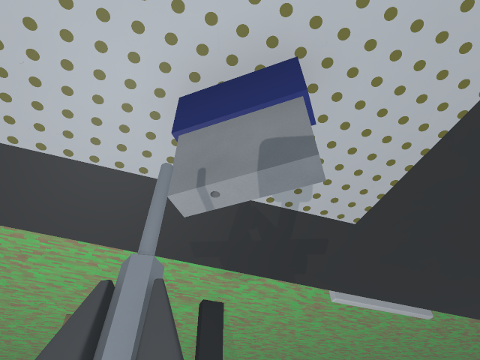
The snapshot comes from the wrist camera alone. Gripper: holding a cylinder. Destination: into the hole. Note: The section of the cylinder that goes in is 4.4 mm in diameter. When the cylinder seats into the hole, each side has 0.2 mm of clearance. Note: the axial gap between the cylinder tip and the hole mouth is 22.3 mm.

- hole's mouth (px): [215, 194]
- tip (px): [167, 167]
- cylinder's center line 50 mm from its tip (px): [134, 301]
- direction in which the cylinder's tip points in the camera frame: [-0.03, -0.67, 0.74]
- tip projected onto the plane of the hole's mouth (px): [175, 128]
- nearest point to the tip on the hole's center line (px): [213, 232]
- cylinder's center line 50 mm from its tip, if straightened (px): [137, 308]
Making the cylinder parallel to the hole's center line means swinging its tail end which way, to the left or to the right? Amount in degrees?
right, 0.7 degrees
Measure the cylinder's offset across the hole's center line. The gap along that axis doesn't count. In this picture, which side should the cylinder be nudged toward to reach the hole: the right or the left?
It should be nudged toward the right.
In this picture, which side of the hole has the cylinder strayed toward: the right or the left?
It has strayed toward the left.
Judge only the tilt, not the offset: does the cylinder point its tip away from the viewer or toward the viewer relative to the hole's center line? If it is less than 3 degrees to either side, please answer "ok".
away
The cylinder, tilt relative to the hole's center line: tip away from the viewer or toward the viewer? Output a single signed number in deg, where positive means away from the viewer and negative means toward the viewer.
+3.7
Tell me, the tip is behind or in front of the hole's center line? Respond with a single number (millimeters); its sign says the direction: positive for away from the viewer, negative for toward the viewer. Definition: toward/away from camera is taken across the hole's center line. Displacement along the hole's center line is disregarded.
-36.4
